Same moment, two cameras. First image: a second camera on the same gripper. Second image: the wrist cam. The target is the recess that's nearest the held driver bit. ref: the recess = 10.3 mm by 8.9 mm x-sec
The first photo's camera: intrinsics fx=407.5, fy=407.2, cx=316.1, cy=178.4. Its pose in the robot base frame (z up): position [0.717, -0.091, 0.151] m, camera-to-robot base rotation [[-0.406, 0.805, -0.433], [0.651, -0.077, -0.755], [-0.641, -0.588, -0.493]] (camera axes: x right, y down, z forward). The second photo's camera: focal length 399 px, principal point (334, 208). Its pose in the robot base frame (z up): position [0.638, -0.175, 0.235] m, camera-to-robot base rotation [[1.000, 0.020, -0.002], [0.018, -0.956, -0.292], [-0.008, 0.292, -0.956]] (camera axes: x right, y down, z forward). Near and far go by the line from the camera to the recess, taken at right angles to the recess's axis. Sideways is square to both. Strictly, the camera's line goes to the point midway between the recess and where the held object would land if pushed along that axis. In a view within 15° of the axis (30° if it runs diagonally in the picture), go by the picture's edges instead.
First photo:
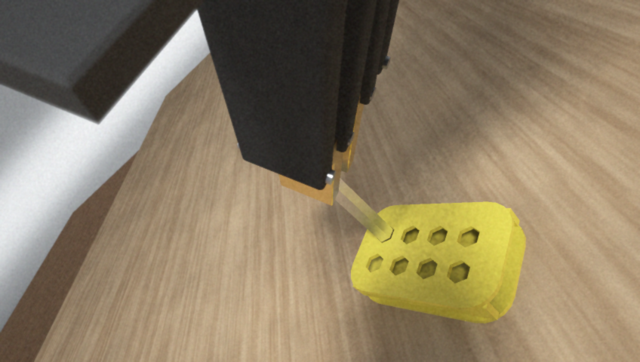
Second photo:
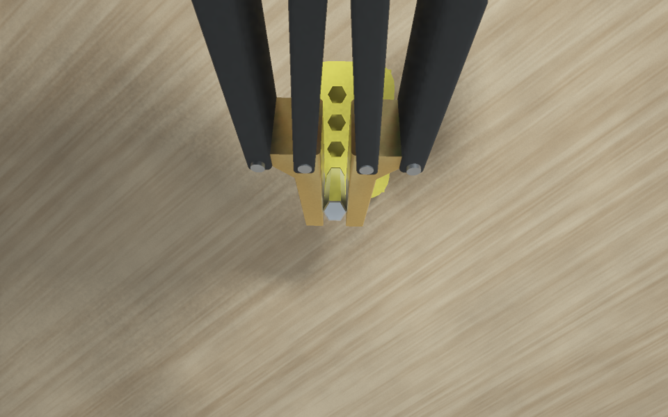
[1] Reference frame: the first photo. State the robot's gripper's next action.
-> It's lined up and straight, so slide it straight in.

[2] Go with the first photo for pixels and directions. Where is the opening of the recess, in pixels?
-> (385, 234)

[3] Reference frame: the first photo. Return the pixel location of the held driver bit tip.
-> (385, 233)

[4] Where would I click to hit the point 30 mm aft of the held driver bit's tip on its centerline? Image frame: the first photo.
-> (348, 199)

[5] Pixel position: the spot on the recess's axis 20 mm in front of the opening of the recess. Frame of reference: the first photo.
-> (361, 211)

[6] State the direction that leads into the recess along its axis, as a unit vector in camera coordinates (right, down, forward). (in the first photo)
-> [0.64, 0.59, 0.49]

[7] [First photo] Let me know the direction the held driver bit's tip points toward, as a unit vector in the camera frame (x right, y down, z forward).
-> [0.64, 0.59, 0.49]

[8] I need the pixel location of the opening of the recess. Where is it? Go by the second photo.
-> (335, 175)

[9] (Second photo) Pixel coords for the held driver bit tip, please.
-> (335, 175)

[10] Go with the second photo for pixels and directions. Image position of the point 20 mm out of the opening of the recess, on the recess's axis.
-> (335, 183)

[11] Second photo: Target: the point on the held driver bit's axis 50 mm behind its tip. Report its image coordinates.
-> (335, 198)

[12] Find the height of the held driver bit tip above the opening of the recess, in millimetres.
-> 0.2 mm

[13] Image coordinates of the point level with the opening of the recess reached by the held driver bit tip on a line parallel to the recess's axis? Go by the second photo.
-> (335, 175)

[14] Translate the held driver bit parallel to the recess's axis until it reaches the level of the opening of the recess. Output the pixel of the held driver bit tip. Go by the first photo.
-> (385, 234)

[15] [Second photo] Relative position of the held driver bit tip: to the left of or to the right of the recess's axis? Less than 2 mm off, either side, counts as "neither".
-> neither

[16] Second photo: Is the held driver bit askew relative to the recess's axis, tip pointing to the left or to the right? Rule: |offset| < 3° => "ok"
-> ok
